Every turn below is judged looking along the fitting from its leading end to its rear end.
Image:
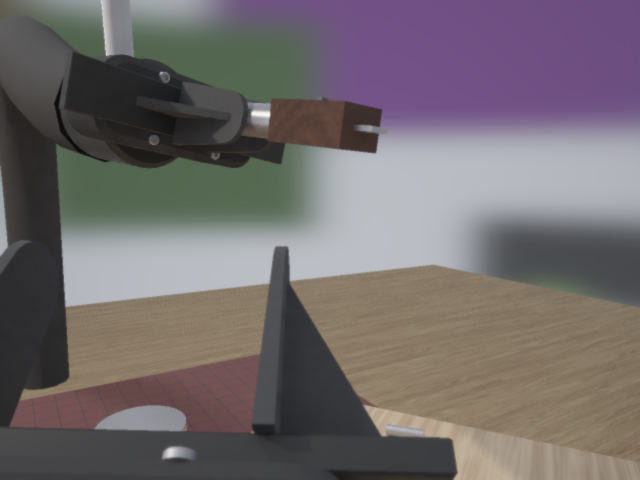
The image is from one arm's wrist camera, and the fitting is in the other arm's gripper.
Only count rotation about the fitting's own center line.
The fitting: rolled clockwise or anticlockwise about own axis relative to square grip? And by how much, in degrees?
Anticlockwise, 7.6°
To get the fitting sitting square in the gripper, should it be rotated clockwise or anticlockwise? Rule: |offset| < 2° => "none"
Clockwise
